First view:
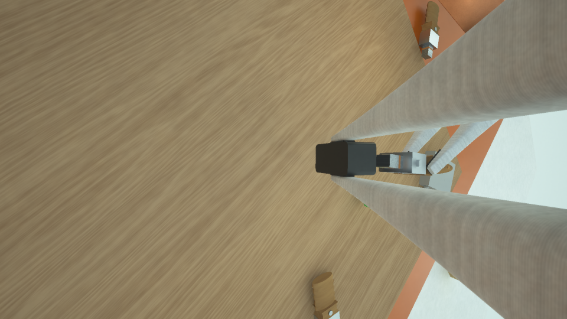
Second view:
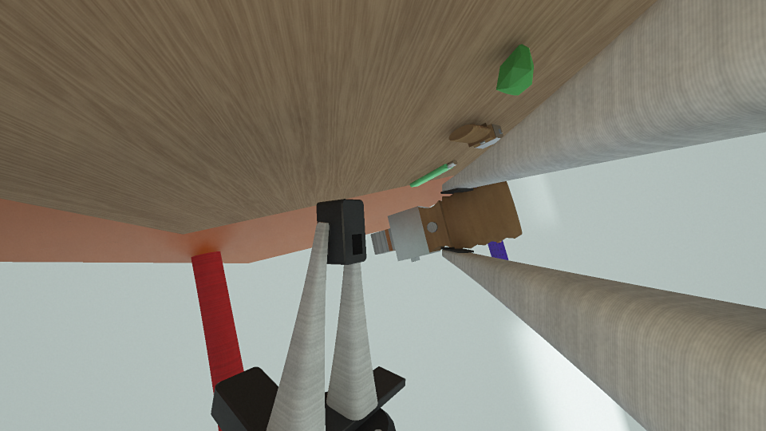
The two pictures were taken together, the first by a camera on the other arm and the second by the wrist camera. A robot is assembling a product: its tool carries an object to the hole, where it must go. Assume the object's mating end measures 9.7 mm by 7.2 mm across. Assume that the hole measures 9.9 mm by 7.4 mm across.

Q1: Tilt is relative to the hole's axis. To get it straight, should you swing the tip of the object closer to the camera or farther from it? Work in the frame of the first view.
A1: farther
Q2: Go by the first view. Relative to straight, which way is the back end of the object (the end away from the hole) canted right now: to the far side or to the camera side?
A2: Far side
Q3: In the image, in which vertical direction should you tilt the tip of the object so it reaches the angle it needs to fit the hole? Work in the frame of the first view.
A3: Down
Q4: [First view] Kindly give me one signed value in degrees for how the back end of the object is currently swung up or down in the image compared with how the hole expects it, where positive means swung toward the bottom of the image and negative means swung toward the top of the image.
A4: +5°
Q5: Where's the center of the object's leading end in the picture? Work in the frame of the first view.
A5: (382, 160)
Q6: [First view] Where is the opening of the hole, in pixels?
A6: (364, 160)
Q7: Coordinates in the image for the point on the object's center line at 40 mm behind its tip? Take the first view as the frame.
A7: (418, 165)
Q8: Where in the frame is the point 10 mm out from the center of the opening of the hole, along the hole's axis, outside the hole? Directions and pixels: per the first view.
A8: (379, 160)
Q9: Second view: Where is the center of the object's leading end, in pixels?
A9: (376, 244)
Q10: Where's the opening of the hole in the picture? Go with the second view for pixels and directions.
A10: (357, 244)
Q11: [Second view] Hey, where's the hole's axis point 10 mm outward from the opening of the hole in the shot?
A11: (373, 244)
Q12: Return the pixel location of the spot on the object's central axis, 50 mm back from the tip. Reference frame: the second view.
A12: (481, 214)
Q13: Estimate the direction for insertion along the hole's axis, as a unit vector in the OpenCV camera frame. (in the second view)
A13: [-0.81, 0.06, 0.58]
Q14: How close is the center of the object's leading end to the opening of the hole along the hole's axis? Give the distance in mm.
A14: 12 mm
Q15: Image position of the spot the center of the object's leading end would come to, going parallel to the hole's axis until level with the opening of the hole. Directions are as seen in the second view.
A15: (357, 244)
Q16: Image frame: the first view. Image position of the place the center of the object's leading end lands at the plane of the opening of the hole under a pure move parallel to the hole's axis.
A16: (364, 160)
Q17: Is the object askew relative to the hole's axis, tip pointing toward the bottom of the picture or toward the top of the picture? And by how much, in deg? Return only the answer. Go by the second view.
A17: Down, 13°
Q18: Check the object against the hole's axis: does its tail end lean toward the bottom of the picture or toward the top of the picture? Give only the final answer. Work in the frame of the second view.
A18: Up
